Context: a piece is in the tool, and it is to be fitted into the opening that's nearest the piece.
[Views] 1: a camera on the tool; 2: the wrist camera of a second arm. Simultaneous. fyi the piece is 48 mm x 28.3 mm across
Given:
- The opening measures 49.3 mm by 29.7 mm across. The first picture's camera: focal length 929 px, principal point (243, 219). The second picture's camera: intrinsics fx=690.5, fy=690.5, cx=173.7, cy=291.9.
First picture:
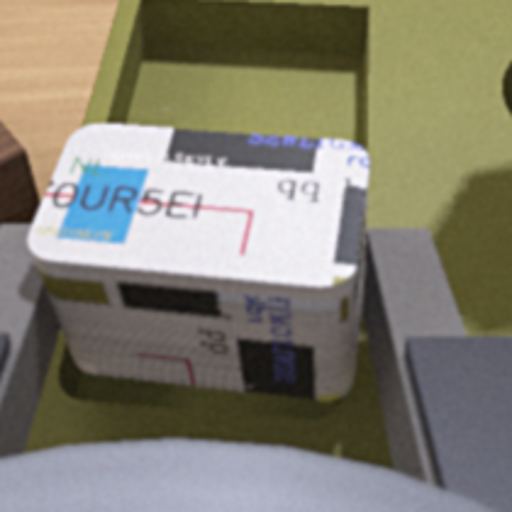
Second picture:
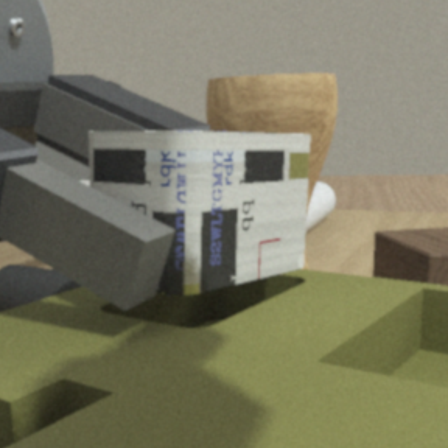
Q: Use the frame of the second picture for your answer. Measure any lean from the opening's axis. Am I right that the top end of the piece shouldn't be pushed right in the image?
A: Yes
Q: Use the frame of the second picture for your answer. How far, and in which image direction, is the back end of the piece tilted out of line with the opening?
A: 2° to the right
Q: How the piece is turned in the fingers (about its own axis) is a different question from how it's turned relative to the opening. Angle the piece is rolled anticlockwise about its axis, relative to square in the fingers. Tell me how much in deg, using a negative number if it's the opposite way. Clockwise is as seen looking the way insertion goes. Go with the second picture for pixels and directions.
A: -10
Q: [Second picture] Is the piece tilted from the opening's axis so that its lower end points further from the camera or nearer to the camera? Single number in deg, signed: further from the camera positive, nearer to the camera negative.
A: -3
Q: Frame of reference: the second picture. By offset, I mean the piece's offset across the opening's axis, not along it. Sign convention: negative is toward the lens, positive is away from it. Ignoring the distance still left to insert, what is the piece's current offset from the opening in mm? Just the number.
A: -2.7
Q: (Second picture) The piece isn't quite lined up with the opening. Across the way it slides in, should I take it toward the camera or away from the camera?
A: away
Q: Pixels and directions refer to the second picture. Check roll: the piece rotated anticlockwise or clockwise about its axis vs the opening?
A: Clockwise
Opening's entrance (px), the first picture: (205, 335)
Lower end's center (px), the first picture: (221, 316)
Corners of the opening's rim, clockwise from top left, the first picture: (87, 260), (346, 278), (341, 421), (51, 398)
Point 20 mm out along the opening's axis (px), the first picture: (200, 268)
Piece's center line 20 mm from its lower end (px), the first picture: (209, 243)
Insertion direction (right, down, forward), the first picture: [0.01, 0.64, 0.77]
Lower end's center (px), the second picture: (202, 271)
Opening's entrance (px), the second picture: (208, 293)
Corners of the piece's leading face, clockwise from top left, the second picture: (82, 277), (218, 253), (311, 266), (181, 297)
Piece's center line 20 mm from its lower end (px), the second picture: (204, 183)
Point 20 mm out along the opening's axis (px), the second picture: (206, 208)
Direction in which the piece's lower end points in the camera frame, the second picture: [-0.01, 0.98, 0.21]
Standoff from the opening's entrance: 5.8 mm
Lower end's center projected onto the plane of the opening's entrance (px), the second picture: (203, 296)
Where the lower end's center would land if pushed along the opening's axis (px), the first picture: (222, 334)
